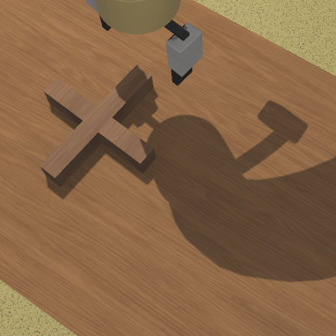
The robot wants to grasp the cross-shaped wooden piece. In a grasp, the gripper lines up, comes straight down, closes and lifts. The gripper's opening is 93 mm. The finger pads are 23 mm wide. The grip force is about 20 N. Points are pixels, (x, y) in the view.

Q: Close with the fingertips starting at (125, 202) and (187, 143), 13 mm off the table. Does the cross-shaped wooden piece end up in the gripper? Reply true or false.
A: false
